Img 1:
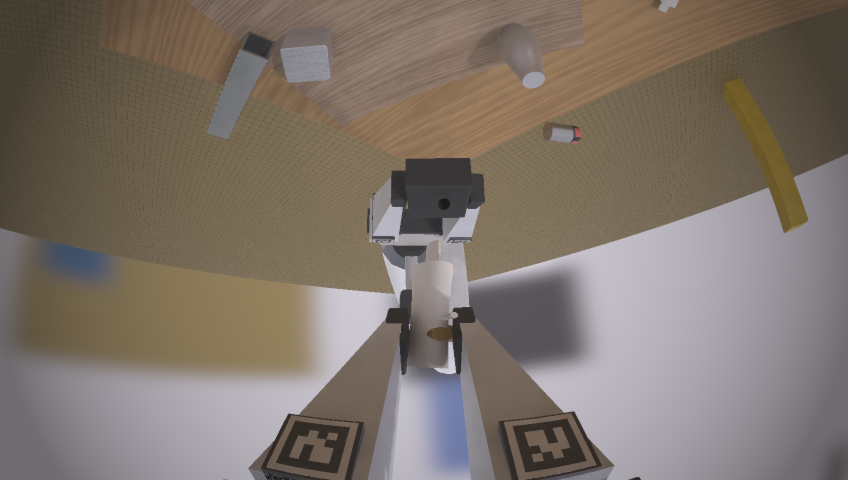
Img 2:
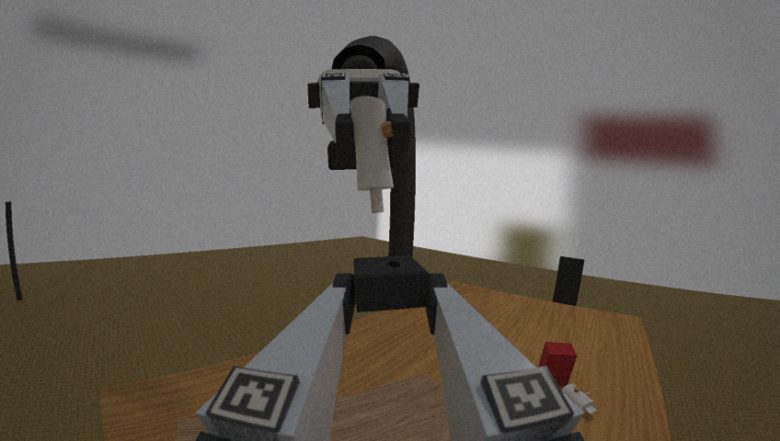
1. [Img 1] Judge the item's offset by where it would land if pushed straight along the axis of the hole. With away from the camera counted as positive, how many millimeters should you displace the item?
8 mm
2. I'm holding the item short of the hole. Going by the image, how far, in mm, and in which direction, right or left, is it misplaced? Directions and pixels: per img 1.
5 mm, left
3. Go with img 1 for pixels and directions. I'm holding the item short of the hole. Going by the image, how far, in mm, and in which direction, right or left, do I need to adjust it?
5 mm, right
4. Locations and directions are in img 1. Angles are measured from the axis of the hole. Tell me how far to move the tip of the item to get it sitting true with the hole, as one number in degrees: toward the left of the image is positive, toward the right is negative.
4°
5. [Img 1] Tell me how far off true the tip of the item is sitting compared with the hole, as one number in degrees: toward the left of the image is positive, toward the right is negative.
-4°
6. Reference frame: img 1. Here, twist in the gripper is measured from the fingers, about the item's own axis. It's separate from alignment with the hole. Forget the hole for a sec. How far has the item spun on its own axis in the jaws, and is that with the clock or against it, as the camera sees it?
26 degrees with the clock
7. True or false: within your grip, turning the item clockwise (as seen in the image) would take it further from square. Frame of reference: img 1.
True
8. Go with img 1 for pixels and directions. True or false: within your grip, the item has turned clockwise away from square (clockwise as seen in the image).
True
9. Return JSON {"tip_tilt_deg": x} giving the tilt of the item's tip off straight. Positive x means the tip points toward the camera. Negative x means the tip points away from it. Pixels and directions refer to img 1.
{"tip_tilt_deg": -3}
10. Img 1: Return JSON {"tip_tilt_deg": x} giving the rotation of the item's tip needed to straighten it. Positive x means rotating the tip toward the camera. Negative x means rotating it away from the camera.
{"tip_tilt_deg": 3}
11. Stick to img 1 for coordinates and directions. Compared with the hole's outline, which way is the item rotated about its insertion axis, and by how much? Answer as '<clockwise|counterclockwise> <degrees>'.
clockwise 25
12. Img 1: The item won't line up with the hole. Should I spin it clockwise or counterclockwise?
Spin it 25° counterclockwise.
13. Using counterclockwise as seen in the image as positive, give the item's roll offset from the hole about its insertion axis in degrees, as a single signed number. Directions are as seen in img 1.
-25
